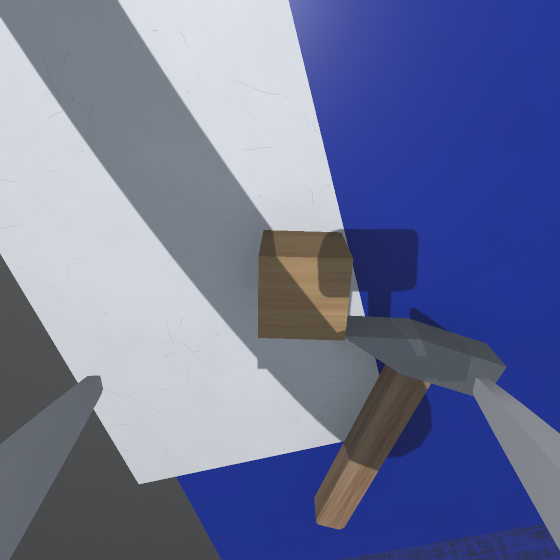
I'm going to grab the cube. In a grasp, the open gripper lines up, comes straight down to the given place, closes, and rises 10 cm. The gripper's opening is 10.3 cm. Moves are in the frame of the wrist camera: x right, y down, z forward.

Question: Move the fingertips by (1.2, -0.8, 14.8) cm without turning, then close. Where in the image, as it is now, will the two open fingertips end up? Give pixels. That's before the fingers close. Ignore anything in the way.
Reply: (222, 310) and (380, 311)

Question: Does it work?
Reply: Yes.

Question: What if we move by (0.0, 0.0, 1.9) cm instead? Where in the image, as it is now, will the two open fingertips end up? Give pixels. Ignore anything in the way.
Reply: (128, 366) and (444, 368)

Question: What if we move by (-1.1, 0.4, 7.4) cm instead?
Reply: (149, 348) and (371, 349)

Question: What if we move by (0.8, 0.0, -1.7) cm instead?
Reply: (104, 400) and (543, 403)

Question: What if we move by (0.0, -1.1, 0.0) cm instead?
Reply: (101, 344) and (474, 346)

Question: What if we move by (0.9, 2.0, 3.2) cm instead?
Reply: (166, 415) and (453, 417)

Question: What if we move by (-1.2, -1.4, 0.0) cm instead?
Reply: (58, 333) and (430, 334)
